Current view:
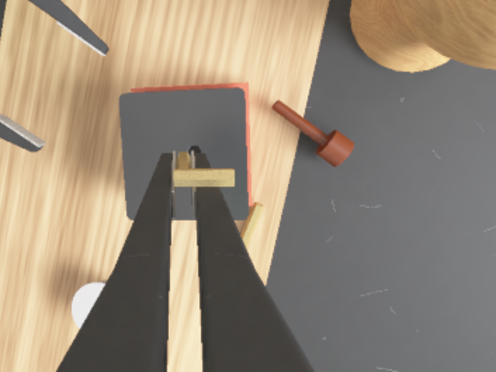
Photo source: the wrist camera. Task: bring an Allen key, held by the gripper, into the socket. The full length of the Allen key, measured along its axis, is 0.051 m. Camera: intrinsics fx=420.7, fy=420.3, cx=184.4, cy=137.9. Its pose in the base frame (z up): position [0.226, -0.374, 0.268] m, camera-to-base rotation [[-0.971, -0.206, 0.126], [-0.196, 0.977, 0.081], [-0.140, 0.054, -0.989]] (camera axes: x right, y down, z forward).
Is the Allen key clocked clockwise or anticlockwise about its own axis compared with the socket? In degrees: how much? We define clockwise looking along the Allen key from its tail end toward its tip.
Unclear from this view: somewhere between 15° clockwise and 13° anticlockwise. I'd look again from closer, or from another side.

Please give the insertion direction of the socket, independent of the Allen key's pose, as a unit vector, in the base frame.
[0.02, -0.07, -1.00]

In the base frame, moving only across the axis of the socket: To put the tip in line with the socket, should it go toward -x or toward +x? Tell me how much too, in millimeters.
1 mm -x

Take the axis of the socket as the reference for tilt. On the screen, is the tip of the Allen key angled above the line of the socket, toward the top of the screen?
No

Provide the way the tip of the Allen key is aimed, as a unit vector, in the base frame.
[0.15, -0.01, -0.99]

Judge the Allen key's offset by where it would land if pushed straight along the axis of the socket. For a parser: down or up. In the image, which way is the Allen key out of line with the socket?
up

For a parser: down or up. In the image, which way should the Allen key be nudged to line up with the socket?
down

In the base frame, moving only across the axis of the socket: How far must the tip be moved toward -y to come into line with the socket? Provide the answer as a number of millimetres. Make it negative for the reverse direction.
-3

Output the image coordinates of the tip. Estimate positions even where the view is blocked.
(183, 157)

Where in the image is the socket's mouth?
(193, 151)

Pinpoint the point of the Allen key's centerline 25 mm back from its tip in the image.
(183, 166)

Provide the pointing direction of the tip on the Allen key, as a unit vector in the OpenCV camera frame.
[0.00, -0.09, 1.00]

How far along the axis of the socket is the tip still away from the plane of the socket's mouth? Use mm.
Can't tell exactly from nearly end-on: about 22 to 46 mm. A look from the side would help.

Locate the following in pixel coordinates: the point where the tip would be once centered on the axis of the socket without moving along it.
(184, 164)

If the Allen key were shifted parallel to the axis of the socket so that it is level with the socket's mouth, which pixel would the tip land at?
(192, 146)

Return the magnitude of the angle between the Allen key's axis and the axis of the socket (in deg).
8
